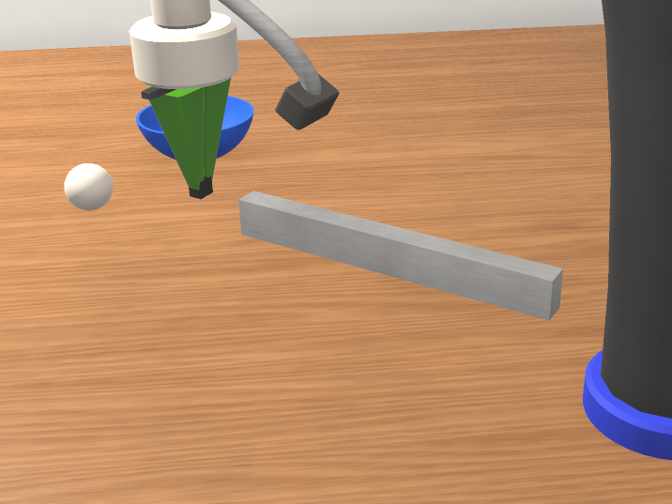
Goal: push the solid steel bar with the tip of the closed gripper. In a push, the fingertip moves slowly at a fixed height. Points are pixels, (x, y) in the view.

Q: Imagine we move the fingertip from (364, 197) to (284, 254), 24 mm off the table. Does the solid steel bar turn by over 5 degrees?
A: Yes
